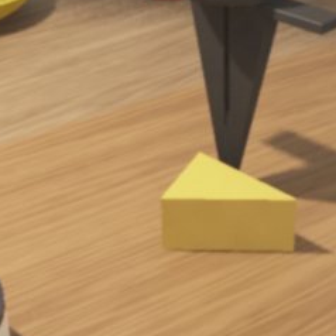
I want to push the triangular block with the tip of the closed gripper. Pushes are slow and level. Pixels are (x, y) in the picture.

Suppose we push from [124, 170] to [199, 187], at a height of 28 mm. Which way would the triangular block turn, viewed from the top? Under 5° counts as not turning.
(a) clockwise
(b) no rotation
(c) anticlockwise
b
